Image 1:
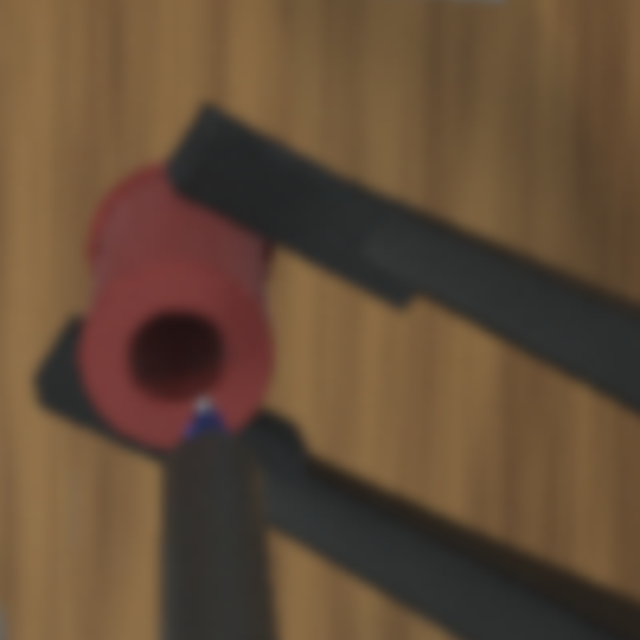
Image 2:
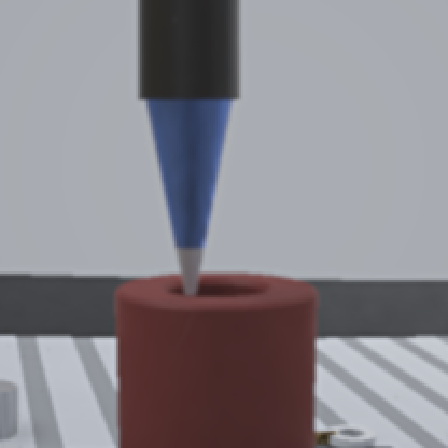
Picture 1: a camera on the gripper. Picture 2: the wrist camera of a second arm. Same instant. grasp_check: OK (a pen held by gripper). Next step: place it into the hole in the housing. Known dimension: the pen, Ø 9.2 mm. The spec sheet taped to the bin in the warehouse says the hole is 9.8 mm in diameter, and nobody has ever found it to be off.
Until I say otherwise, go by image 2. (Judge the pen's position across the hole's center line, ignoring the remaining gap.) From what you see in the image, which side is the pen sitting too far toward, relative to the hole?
The left
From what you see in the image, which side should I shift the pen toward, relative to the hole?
The right
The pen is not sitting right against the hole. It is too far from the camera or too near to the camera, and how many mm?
Too near to the camera, by 4.8 mm.
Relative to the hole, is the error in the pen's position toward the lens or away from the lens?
Toward the lens
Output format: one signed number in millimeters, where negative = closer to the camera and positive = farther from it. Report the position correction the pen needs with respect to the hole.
4.8
